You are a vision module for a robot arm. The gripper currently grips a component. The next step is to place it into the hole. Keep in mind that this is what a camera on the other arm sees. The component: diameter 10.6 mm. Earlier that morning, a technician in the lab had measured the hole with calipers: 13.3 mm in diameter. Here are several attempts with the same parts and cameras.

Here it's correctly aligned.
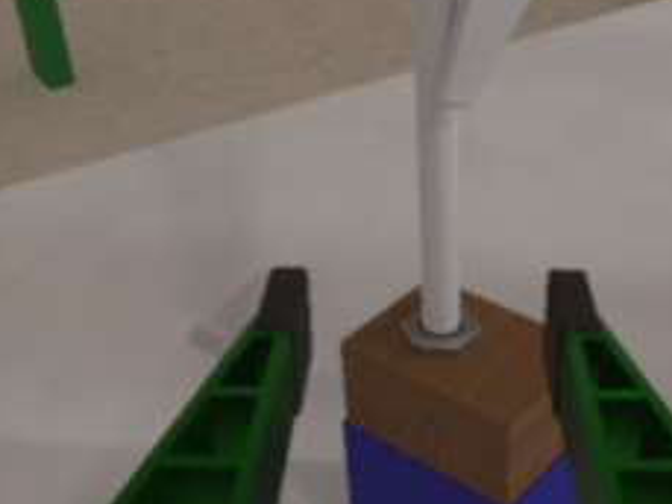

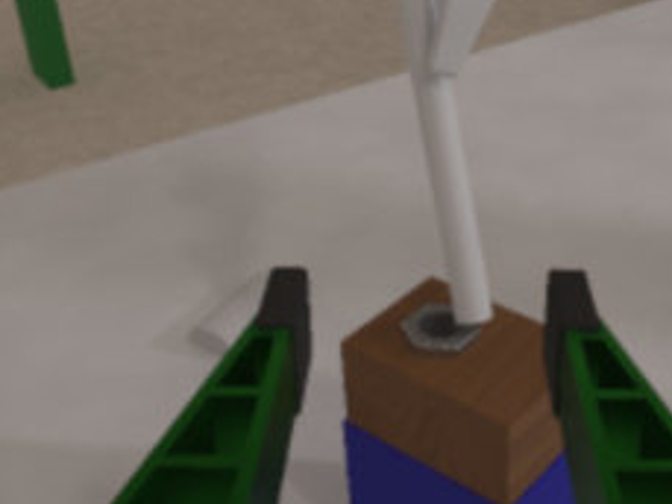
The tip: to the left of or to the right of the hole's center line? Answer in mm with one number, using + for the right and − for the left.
10

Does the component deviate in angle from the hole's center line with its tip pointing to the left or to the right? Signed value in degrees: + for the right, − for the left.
10

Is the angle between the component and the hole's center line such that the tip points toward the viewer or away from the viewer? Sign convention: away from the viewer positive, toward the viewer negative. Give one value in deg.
-24

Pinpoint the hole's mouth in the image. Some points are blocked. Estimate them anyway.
(440, 324)

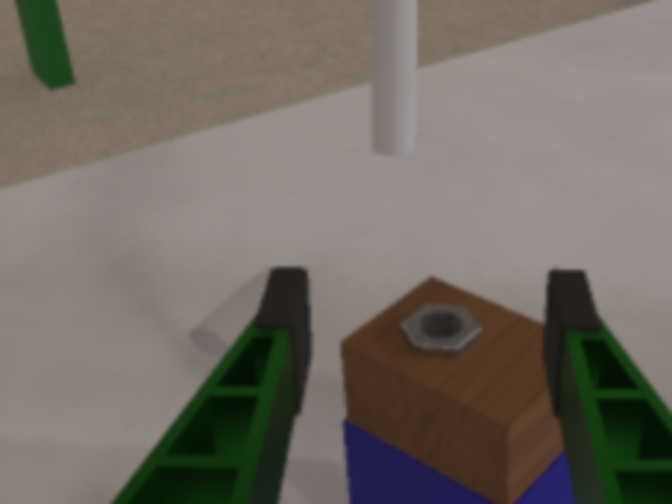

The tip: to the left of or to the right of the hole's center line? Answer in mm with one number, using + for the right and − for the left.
-11

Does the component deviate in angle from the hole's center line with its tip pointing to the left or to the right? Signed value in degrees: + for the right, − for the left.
-3

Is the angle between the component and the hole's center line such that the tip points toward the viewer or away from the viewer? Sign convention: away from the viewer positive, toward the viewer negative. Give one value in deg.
-2

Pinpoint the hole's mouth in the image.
(440, 324)

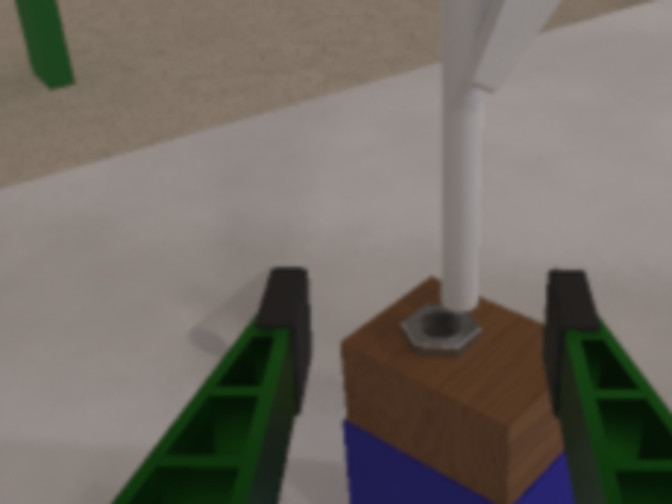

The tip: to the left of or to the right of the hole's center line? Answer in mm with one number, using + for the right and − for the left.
6

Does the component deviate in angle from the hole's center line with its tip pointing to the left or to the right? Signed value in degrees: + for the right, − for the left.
-1

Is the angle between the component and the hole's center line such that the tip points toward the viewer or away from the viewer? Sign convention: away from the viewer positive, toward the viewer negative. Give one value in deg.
3

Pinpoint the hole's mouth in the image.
(440, 324)

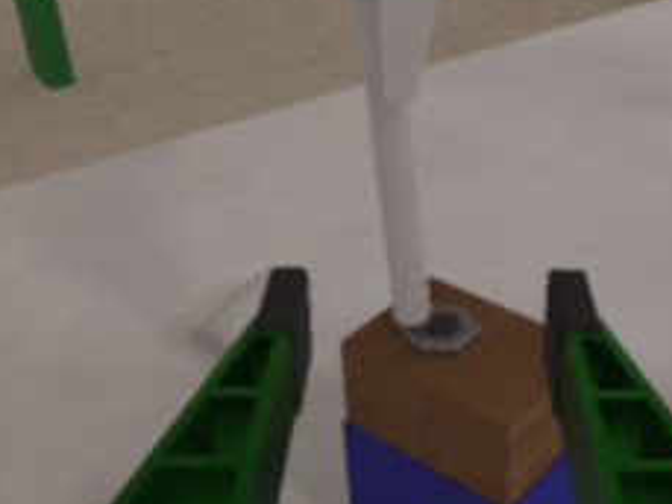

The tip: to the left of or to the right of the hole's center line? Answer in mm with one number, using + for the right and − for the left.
-8

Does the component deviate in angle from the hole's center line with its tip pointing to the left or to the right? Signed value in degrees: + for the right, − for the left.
3

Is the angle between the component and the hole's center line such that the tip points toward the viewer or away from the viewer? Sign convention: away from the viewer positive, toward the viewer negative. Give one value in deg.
3

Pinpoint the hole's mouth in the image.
(440, 324)

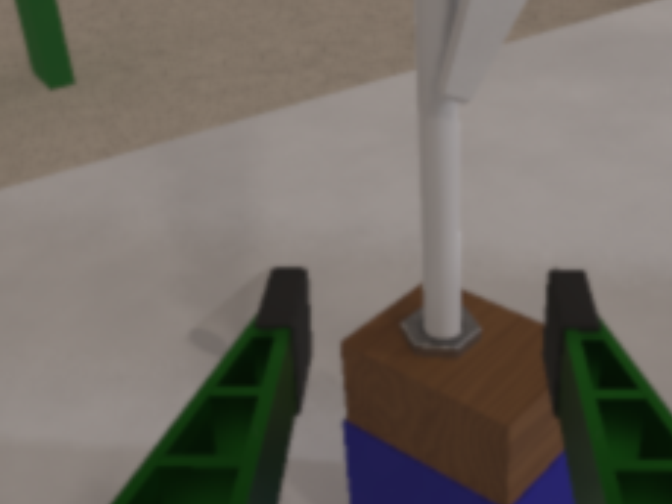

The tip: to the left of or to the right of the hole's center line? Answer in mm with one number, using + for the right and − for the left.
1

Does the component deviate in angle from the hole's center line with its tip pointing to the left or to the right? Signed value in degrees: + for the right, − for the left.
0

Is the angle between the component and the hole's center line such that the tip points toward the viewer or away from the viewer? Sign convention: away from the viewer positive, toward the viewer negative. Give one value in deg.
-5

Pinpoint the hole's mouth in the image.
(440, 324)

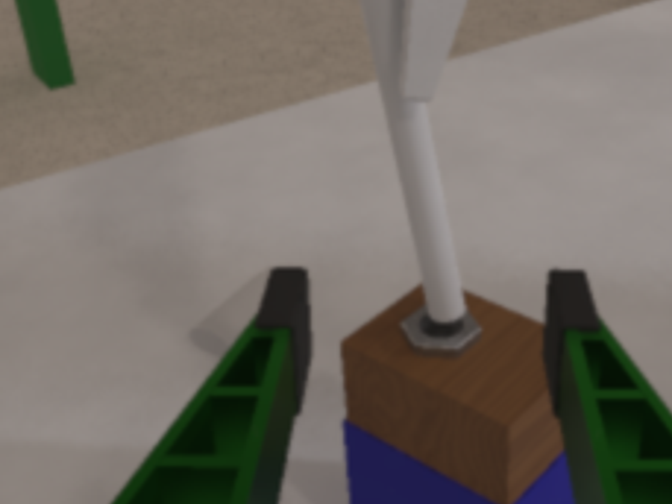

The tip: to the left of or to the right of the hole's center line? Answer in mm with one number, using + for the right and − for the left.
2

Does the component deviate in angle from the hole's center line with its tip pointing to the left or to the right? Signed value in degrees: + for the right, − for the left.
9

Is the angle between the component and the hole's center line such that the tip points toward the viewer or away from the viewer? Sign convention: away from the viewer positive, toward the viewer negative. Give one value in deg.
2

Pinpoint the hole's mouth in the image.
(440, 324)

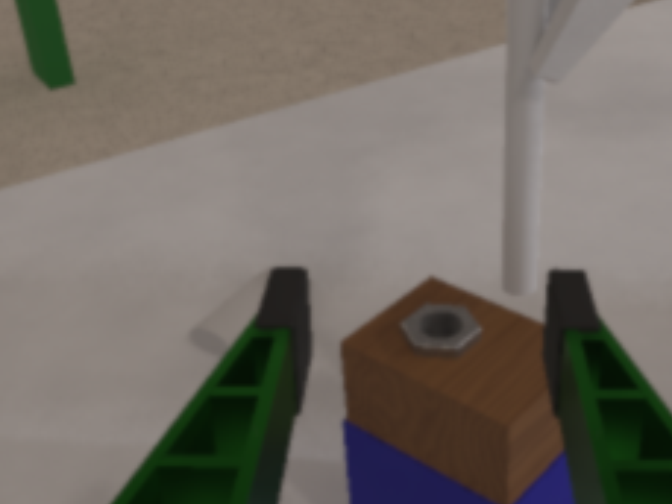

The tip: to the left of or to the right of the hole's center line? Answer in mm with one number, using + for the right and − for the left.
23

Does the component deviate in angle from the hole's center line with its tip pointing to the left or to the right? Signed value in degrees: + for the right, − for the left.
0

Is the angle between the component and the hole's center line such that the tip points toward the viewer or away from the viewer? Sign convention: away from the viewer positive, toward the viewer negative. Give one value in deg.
0

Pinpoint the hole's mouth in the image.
(440, 324)
